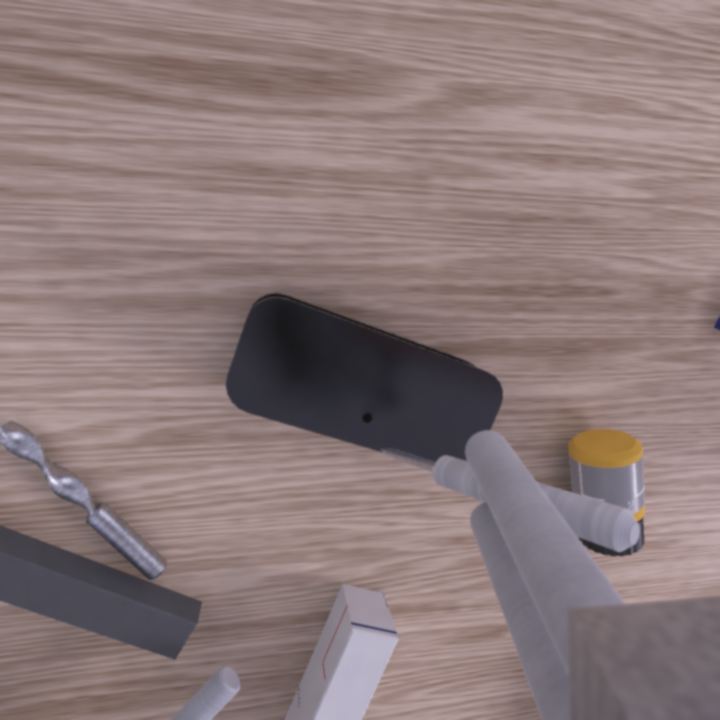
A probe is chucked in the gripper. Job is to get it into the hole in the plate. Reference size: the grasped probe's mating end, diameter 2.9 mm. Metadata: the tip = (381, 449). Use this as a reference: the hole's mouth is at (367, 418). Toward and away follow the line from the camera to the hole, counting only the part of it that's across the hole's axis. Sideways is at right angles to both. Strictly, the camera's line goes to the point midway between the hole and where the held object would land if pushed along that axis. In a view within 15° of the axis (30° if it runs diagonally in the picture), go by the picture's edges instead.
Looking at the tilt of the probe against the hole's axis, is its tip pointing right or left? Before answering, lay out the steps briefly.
Tip at (381, 449)
50 mm back along its center line: (525, 497)
If it were straight, that would be at (435, 545)
The difference has a component of 105.7 px right
At about 4.75 px/mm, that's 105.7 / 4.75 = 22.3 mm
Its rear end leans asin(22.3 / 50) = 26° that way, so its tip points left
=> Left
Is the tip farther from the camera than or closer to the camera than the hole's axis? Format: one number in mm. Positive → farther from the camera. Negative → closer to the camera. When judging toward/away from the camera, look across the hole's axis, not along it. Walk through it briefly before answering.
Tip at (381, 449), hole at (367, 418)
Gap along the axis ≈ 13.8 mm
Pushed straight in, it lands at (371, 433)
Its miss has a component of 15.5 px farther from the camera
Scale that way ≈ 2.83 px/mm
Offset = 15.5 / 2.83 = 5.5 mm
=> 5.5
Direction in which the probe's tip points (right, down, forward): [-0.61, -0.07, 0.79]
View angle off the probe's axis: 42°
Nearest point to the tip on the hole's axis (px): (376, 433)
